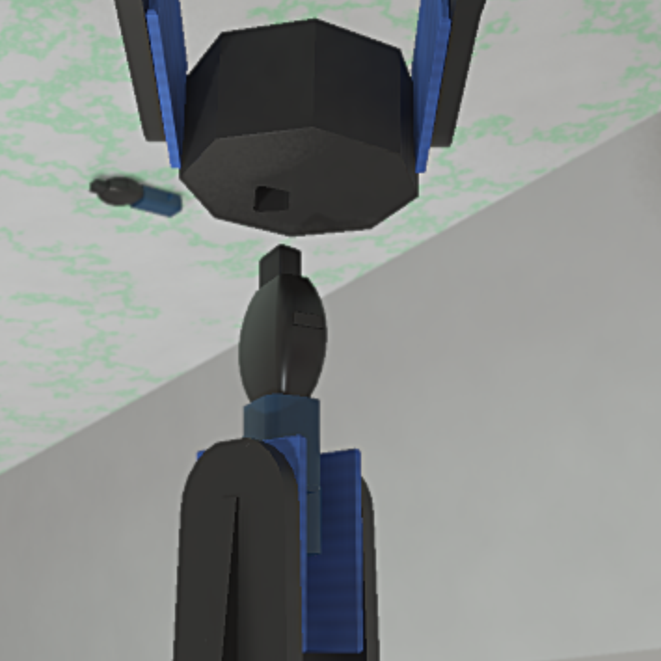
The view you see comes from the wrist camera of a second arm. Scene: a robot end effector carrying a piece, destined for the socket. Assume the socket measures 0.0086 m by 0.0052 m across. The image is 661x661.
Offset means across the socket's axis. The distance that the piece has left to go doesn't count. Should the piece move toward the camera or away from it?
toward

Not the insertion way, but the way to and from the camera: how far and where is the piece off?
3.1 mm too far from the camera

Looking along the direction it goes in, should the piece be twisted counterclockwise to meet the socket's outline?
Yes.

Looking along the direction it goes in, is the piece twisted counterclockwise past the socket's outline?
No.

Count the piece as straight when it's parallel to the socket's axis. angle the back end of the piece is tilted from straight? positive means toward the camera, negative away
-2°

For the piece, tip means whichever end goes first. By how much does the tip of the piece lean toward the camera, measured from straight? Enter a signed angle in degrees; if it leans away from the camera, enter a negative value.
2°

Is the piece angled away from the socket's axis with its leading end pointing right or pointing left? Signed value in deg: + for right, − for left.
-2

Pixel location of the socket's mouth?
(272, 200)

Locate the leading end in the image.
(281, 253)

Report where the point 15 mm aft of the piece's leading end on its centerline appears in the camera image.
(281, 351)

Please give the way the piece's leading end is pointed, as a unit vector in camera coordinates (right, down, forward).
[-0.01, -0.98, 0.19]

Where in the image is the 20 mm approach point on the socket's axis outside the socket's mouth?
(267, 329)

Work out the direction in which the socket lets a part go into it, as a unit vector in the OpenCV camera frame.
[0.02, -0.97, 0.23]

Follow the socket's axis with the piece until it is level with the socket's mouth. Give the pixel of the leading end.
(283, 209)

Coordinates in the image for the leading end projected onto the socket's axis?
(270, 244)

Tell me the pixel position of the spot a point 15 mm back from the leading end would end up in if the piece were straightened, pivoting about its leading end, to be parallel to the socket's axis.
(278, 350)
